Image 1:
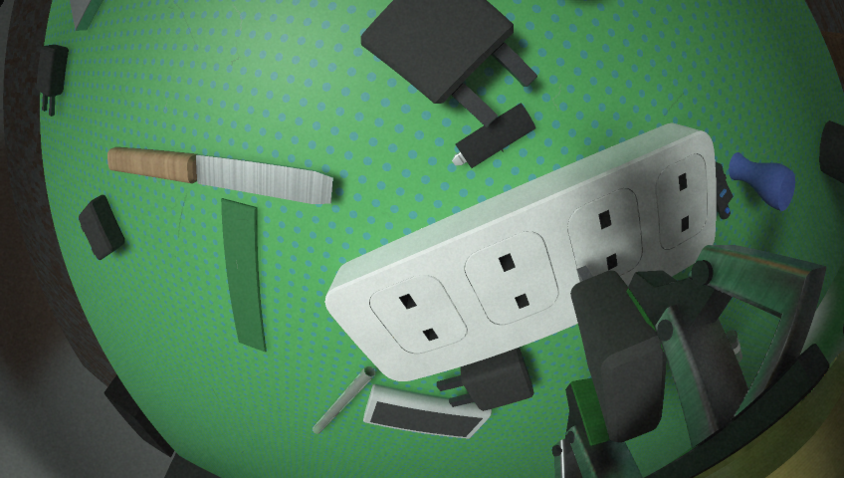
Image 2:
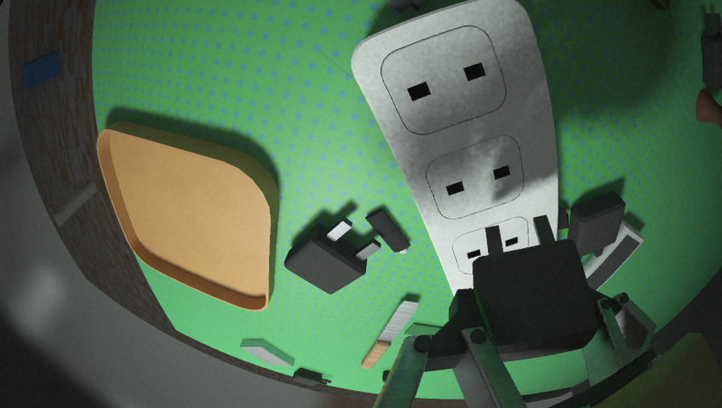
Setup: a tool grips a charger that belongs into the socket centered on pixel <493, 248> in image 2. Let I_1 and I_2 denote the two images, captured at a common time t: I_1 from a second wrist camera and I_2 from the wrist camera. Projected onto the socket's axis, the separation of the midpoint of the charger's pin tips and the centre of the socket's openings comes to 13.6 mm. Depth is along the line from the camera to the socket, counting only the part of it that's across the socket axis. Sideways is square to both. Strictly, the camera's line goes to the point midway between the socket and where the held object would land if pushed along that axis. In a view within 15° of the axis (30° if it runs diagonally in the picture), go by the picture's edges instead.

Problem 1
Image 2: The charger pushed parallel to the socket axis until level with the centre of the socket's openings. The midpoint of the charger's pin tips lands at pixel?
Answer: (506, 205)
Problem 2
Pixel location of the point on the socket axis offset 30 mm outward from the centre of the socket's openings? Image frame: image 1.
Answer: (533, 333)
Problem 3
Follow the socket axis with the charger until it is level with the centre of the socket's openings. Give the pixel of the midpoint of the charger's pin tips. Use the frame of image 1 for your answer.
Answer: (576, 277)
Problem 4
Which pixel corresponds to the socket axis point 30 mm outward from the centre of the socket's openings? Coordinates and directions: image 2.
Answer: (508, 293)
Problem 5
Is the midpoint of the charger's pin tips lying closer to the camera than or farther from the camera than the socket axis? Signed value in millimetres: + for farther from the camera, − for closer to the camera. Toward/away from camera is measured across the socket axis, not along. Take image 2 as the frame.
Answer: -23.6
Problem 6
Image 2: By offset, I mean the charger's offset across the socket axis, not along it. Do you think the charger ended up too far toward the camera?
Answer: Yes
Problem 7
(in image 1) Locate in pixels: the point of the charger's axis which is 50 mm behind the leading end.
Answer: (632, 388)
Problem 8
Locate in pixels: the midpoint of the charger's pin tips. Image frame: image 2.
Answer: (516, 223)
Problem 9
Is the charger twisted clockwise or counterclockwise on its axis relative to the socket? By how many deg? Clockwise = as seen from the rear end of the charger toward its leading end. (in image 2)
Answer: Counterclockwise, 1°
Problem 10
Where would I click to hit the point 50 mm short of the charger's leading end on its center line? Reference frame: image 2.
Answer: (534, 336)
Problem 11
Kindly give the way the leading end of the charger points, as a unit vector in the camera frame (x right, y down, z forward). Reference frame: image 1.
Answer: [0.19, -0.36, 0.92]
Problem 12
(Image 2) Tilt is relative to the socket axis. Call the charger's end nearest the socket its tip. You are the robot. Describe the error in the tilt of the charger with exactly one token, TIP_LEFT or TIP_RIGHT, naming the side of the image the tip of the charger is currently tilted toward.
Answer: TIP_RIGHT
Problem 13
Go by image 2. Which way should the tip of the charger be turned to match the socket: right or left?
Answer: Left
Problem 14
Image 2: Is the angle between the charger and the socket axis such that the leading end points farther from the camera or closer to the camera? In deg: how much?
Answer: Closer, 3°
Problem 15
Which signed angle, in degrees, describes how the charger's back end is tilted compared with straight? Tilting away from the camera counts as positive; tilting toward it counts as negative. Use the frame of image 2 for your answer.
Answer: +3°
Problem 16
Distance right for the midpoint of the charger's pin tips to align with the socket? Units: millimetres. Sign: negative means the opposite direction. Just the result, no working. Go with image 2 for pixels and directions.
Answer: -15.2
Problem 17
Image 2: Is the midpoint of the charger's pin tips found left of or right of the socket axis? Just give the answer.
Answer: Right
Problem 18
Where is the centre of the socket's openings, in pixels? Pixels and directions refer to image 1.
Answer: (515, 282)
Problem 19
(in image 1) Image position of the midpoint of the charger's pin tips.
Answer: (588, 296)
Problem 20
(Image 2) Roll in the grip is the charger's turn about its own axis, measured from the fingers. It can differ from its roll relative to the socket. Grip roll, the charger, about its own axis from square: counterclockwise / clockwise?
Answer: Counterclockwise
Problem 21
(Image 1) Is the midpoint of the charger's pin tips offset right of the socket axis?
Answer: Yes
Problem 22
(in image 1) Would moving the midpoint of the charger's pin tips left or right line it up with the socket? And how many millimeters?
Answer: Left, 24.4 mm
